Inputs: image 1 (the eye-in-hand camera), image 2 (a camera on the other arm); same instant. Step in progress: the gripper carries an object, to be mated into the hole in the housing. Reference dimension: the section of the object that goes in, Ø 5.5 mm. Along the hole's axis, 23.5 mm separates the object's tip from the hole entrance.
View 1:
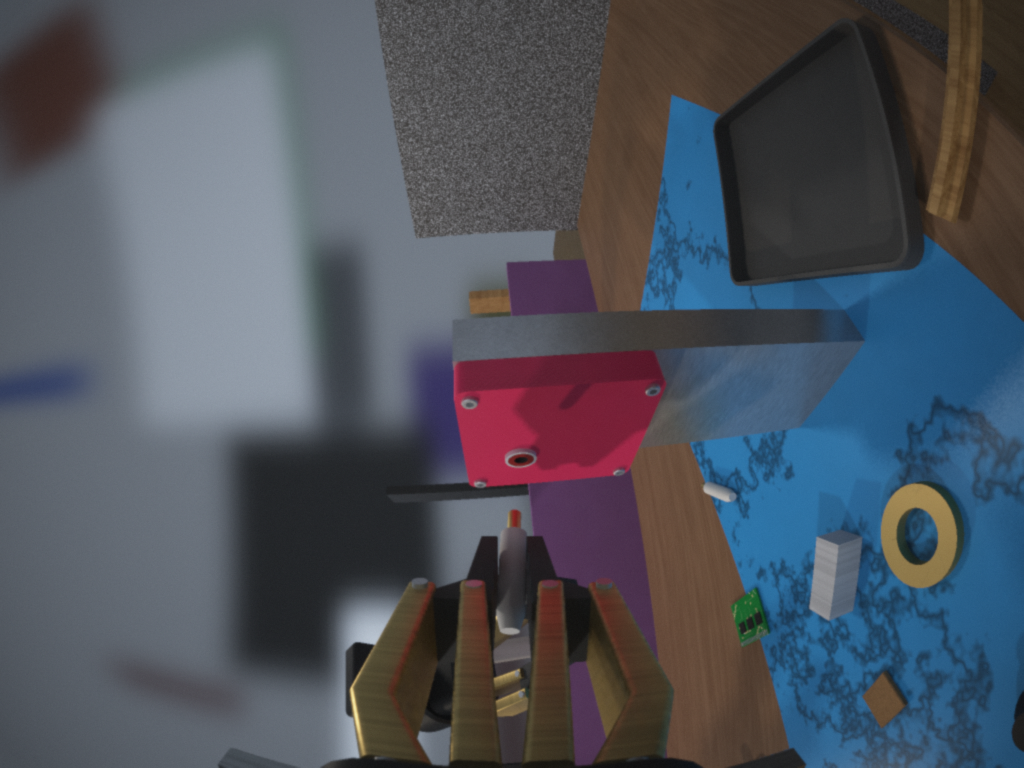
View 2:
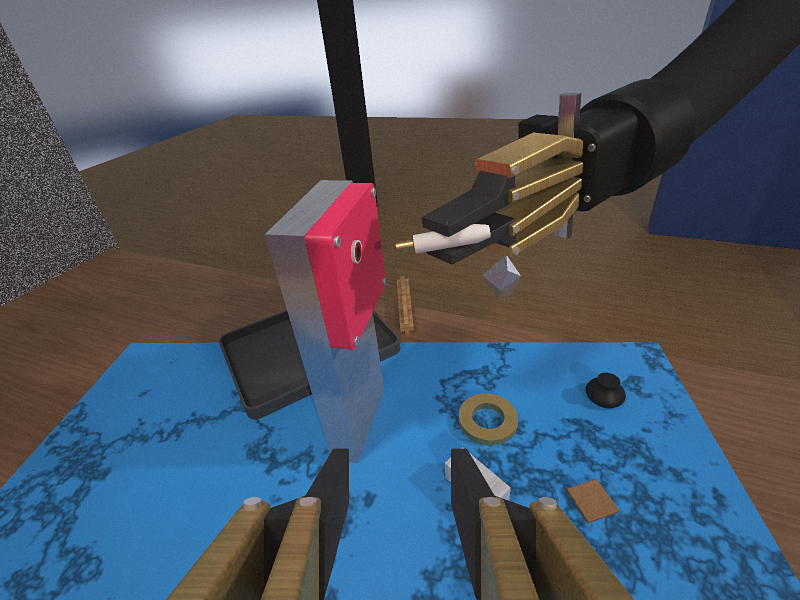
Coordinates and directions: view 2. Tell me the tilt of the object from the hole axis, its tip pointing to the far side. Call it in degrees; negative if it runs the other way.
-8.2
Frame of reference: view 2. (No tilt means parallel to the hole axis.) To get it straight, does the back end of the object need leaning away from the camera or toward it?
Toward the camera
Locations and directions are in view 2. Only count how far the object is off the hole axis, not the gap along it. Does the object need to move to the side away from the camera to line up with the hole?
Yes
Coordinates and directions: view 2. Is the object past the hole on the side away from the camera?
No
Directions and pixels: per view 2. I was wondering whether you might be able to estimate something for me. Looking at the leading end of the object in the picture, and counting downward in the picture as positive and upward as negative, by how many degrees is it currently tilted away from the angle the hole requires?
+12.5°
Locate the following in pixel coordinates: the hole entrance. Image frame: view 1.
[520, 460]
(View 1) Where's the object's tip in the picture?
[514, 511]
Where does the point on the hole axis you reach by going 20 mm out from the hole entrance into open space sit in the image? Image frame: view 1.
[525, 501]
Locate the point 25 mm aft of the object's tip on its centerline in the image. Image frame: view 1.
[512, 564]
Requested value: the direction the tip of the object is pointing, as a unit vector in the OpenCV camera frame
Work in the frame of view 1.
[0.04, -0.62, 0.78]
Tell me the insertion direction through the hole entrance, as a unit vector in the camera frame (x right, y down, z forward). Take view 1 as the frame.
[-0.08, -0.78, 0.62]
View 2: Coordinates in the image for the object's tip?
[395, 247]
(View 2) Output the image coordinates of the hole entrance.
[358, 251]
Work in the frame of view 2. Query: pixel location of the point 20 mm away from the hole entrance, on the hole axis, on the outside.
[390, 253]
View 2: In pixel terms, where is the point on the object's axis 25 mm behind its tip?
[439, 240]
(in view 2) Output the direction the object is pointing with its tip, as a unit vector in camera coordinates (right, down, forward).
[-0.98, 0.16, 0.12]
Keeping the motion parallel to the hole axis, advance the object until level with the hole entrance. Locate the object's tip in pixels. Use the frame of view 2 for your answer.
[356, 246]
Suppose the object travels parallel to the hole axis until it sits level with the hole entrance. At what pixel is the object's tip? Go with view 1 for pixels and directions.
[510, 462]
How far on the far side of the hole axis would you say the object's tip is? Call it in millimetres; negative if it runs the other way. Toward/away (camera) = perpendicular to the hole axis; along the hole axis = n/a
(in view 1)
1
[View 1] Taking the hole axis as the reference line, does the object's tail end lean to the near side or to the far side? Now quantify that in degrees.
13.6° to the near side
